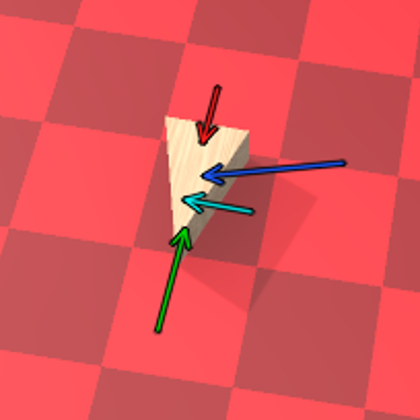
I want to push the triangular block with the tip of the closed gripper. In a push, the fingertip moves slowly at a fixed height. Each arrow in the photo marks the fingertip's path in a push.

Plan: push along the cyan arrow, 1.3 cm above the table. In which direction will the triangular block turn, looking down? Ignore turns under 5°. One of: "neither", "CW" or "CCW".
CW
